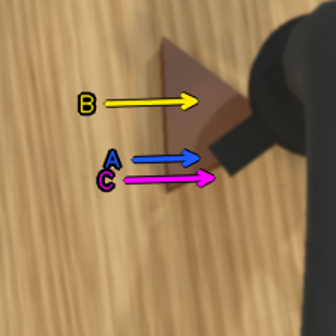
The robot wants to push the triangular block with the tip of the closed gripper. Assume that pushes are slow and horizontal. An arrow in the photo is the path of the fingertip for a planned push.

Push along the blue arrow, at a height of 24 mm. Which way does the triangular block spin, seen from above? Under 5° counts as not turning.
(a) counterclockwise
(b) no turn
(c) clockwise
a
